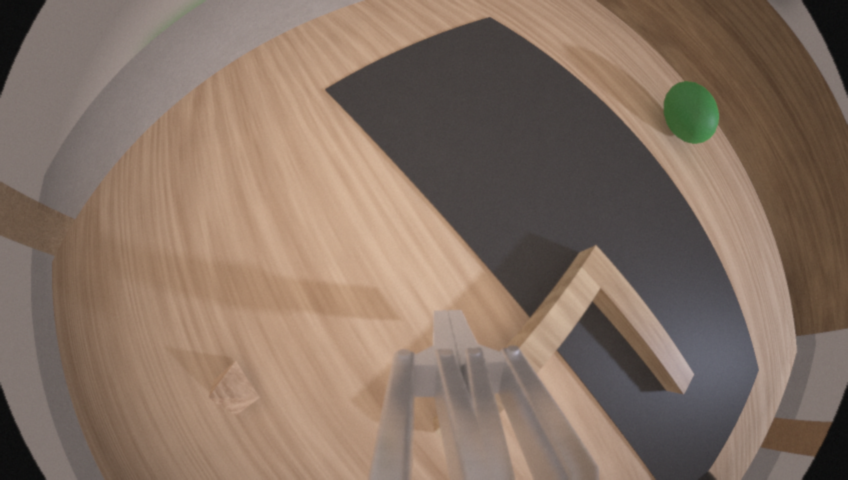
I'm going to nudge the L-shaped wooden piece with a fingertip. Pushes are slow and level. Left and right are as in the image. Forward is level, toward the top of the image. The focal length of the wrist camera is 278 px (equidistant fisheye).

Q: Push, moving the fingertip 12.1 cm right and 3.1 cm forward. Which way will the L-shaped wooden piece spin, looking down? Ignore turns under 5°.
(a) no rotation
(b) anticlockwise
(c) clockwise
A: c

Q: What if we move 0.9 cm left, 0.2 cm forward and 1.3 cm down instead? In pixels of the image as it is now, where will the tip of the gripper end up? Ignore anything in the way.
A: (429, 319)
